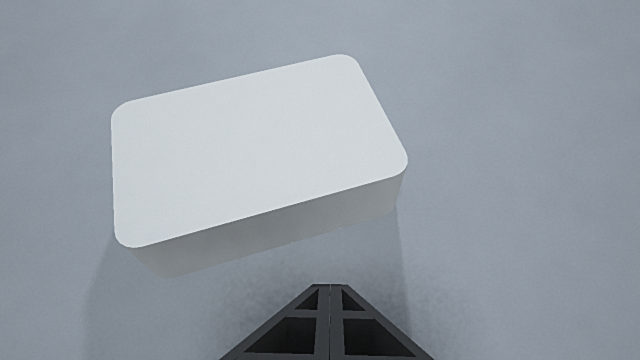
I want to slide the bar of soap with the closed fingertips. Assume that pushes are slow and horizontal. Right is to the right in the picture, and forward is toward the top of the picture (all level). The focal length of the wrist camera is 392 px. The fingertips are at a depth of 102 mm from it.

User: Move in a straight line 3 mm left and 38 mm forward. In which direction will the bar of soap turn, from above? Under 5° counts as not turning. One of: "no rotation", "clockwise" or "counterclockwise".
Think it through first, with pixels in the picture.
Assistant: The push goes from (329, 309) to (320, 185).
In the picture, it goes mostly up.
The center of mass is at (258, 158). Projected to the push's height, it's at (261, 167).
The push's line passes right of the center of mass.
Pushing up, right of the center of mass, turns it counterclockwise.
Answer: counterclockwise
